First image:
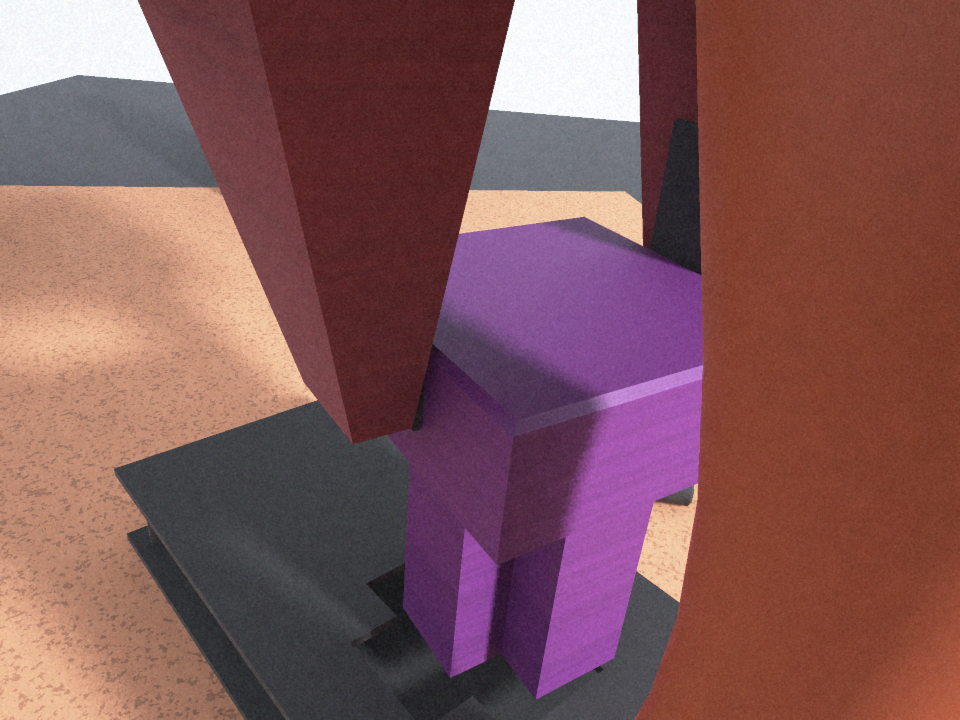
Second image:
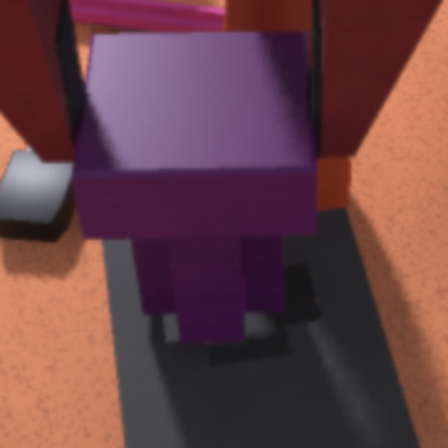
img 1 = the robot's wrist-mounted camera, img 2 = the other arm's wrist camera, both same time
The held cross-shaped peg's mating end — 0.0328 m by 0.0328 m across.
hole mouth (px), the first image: (478, 624)
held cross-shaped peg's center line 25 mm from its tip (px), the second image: (207, 215)
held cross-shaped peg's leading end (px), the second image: (214, 293)
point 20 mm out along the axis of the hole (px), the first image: (488, 529)
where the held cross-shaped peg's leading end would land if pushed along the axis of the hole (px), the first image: (511, 614)
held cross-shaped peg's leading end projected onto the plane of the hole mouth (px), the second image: (214, 299)
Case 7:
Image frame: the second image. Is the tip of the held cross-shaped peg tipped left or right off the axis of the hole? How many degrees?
0°
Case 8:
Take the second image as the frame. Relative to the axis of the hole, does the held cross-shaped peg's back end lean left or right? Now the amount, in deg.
0°
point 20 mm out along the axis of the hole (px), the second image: (235, 242)
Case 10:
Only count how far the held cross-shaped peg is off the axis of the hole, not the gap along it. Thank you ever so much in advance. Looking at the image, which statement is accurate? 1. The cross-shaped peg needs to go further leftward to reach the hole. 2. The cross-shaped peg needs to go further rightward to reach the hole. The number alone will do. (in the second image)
2
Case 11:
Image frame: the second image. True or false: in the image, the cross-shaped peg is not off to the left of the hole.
False
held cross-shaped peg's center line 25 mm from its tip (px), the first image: (530, 487)
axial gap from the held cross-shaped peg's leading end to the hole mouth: 2 mm
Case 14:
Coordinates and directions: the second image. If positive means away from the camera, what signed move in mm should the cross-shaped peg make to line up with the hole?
-1 mm
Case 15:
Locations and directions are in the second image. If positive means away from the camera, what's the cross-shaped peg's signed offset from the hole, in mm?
+1 mm
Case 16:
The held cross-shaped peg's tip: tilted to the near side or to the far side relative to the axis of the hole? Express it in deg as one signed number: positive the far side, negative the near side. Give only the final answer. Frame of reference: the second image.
-1
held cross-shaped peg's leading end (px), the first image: (512, 607)
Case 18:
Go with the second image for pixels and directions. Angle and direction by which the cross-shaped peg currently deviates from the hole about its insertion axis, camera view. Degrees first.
9° clockwise
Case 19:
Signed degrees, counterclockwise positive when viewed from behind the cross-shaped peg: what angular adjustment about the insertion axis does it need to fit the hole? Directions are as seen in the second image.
+9
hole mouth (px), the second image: (238, 301)
